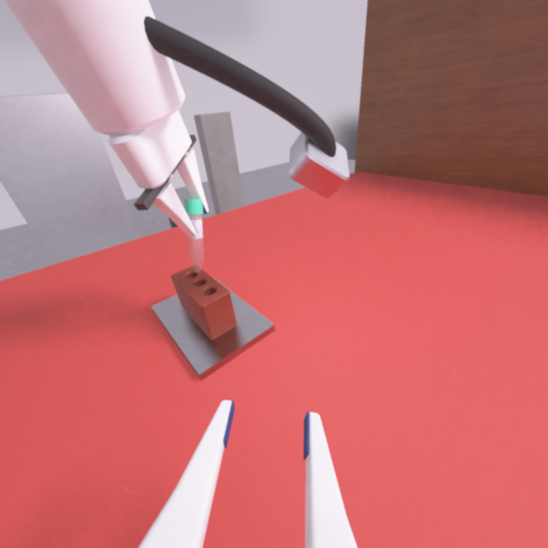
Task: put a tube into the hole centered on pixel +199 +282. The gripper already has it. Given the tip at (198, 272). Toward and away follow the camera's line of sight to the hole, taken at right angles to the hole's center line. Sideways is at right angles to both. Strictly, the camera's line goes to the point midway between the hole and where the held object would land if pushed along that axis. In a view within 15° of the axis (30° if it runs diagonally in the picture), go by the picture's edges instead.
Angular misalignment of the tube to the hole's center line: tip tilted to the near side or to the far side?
near side
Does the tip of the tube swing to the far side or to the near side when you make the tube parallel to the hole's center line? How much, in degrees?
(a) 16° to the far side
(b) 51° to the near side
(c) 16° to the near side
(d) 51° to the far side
a
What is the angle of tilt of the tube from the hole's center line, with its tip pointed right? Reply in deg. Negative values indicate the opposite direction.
-12
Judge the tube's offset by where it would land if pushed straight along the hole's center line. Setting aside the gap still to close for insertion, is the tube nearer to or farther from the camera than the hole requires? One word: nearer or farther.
nearer
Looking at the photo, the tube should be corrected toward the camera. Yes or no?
No
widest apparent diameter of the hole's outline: 13 px
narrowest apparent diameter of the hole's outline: 7 px
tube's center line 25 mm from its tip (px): (196, 249)
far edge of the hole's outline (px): (198, 279)
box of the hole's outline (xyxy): [193, 278, 206, 285]
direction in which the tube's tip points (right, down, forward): [-0.01, 0.97, 0.24]
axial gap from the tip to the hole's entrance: 20.1 mm
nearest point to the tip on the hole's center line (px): (195, 267)
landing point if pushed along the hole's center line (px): (202, 288)
